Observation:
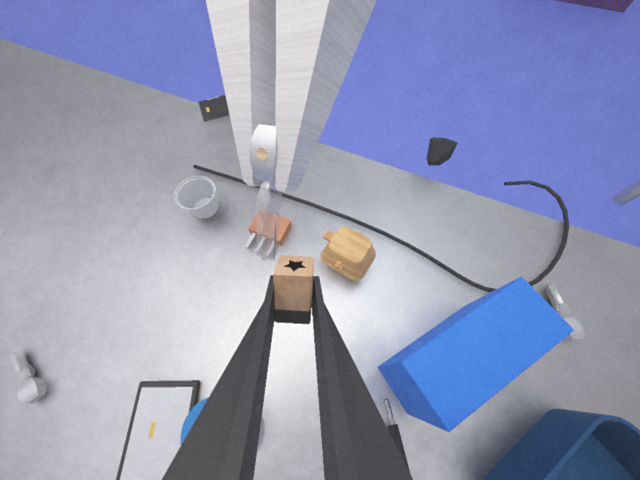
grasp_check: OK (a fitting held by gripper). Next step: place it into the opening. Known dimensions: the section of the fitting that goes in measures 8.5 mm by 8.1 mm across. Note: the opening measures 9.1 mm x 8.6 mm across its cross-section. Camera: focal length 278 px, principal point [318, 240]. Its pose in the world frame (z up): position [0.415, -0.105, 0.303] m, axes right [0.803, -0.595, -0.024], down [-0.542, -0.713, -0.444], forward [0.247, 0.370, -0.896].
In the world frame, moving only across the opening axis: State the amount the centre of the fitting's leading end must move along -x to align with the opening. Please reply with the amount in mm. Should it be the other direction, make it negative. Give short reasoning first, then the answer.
Move right ≈ 11.2 mm, along [0.83, -0.53, -0.14]
Move to the far side ≈ -2.6 mm, along [0.36, 0.71, -0.61]
x: 11.2 × 0.83 + -2.6 × 0.36 = 8.4 mm
Answer: -8.4
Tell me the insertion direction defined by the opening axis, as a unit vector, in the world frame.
[-0.42, -0.45, -0.78]
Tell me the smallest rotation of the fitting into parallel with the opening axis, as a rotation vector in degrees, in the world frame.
[0, -4, 2]
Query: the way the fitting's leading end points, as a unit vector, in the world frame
[-0.49, -0.44, -0.75]
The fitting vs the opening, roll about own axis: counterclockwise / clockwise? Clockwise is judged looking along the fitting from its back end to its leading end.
Clockwise
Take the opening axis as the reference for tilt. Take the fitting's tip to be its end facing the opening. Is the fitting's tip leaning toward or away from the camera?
It's leaning toward the camera.
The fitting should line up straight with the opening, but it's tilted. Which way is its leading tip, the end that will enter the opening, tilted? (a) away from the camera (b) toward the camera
b
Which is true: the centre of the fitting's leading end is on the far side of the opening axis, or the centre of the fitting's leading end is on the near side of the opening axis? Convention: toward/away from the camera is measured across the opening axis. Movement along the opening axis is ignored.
Far side
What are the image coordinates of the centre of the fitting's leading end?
[267, 256]
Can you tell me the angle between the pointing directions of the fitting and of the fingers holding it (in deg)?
10°
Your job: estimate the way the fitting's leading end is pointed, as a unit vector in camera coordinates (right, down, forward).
[-0.12, 0.92, 0.39]
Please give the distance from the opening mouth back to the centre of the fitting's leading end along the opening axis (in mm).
2.8 mm
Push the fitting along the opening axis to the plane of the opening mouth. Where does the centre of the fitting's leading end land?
[267, 262]
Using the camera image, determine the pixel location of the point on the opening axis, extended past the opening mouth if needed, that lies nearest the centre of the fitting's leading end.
[295, 259]
